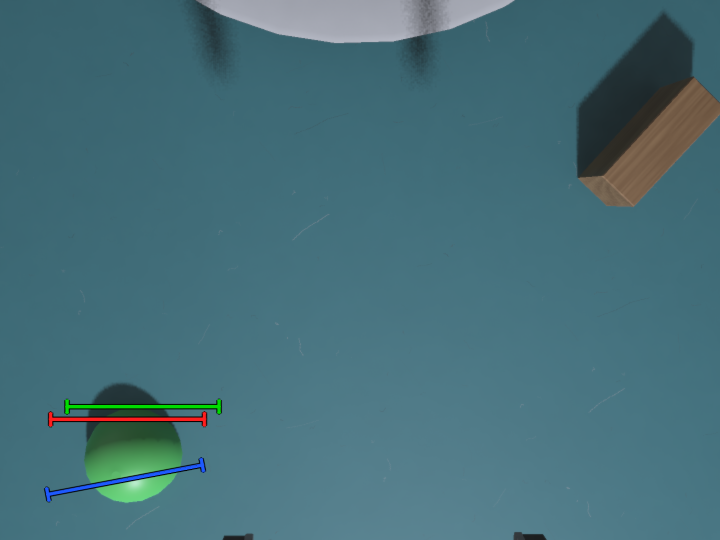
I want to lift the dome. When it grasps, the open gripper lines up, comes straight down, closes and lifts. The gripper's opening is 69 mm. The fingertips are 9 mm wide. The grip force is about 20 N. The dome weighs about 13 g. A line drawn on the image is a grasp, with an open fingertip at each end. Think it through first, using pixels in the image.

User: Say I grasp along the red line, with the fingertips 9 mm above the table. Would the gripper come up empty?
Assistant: Open fingertips: (50, 419) and (204, 419)
Way in: clear.
The fingers overlap it by 6 mm from their tips.
They meet a corner or a slope.
That's too steep for friction to hold.
Answer: Yes
